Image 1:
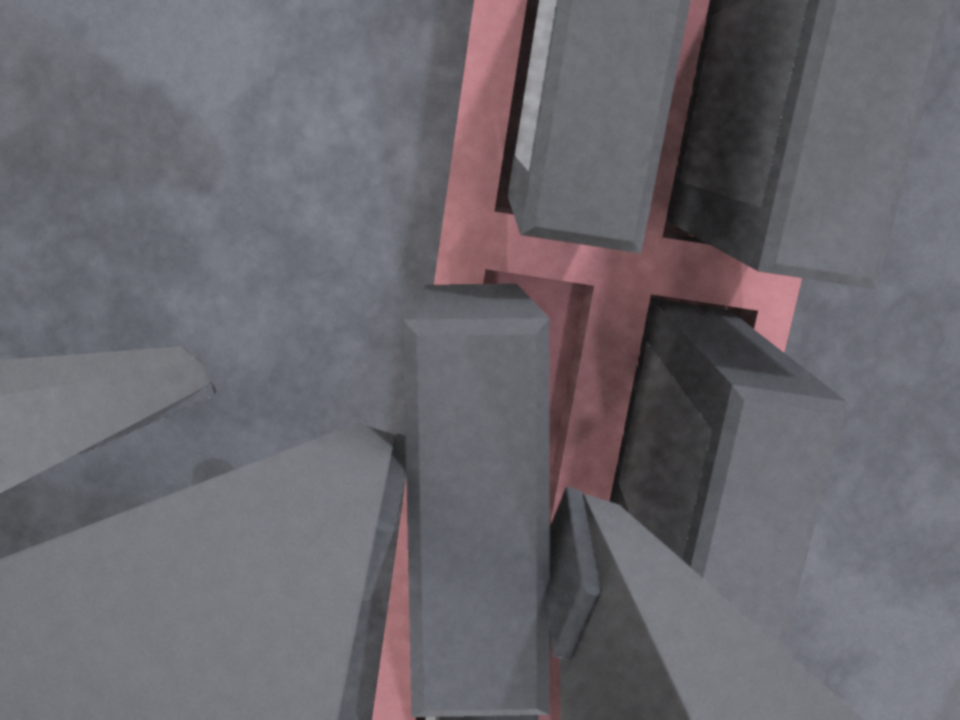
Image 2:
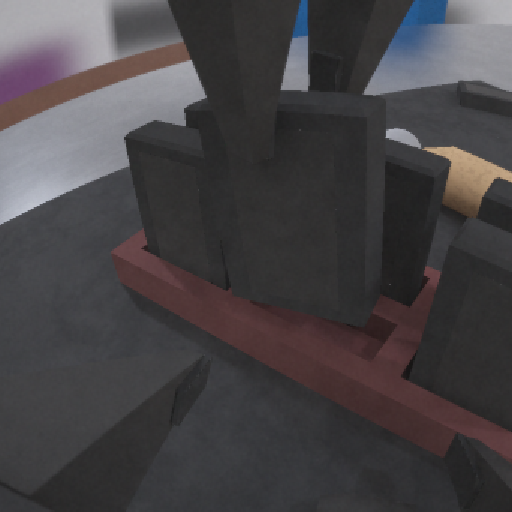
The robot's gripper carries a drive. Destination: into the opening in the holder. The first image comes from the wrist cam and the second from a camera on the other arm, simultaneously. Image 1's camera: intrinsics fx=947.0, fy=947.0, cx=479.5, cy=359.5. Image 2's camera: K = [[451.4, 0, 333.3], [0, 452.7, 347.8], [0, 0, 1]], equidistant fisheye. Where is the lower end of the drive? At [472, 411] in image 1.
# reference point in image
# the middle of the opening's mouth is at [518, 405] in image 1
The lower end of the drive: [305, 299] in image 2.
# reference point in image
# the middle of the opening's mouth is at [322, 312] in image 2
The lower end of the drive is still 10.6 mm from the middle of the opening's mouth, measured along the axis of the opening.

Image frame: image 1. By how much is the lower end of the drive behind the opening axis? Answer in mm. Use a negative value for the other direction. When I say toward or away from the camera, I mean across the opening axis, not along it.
-3
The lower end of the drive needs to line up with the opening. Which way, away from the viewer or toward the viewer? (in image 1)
away
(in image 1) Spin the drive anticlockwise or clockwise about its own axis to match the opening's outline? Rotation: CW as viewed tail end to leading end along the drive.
clockwise
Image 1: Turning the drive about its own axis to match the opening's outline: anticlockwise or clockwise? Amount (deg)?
clockwise, 9°
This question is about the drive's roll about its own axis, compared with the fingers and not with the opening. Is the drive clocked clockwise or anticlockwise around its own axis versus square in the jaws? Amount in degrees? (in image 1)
anticlockwise, 19°
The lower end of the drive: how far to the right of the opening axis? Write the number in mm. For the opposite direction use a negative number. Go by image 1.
-7
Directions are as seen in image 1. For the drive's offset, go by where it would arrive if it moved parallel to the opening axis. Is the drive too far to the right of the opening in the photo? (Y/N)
N
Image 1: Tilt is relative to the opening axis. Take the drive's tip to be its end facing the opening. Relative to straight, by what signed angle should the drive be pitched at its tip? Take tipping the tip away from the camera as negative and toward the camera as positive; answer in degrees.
+6°
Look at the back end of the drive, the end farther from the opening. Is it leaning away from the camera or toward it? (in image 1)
Toward it
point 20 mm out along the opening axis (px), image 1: [523, 448]
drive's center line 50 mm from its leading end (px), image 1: [477, 513]
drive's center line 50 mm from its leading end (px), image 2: [289, 115]
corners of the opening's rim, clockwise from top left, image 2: [248, 301], [281, 271], [397, 324], [371, 362]
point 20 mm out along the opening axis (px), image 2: [325, 259]
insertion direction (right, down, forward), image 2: [-0.06, 0.65, 0.76]
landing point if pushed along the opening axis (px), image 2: [304, 326]
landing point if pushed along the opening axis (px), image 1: [473, 391]
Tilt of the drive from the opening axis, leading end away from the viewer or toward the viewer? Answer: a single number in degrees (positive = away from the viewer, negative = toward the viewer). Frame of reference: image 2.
-3
